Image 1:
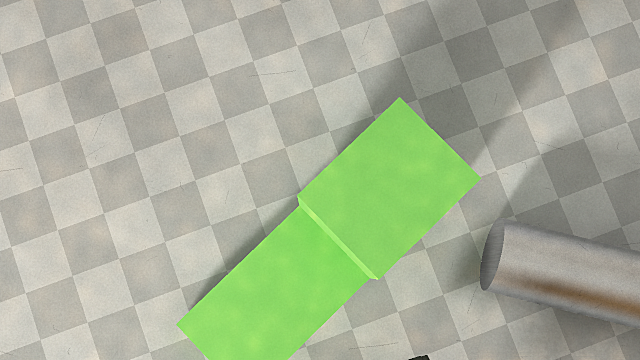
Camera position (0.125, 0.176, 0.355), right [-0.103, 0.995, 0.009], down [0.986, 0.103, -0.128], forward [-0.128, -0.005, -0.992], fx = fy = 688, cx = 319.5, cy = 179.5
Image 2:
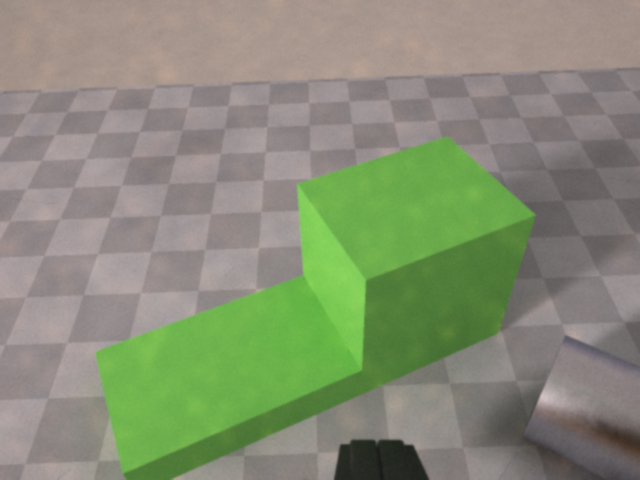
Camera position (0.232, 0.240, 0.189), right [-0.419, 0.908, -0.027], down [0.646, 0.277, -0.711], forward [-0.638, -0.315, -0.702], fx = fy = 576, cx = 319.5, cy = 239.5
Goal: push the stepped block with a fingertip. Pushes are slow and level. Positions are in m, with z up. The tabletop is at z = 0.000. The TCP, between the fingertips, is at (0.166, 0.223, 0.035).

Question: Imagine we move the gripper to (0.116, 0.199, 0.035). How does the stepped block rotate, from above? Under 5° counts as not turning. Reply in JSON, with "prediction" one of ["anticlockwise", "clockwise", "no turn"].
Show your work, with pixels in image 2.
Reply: The push goes from (376, 470) to (364, 308).
In image 2, it goes mostly up.
The center of mass is at (360, 291). Projected to the push's height, it's at (360, 273).
The push's line passes through the center of mass.
Pushing up, through the center of mass, slides it with almost no turn.
Answer: {"prediction": "no turn"}
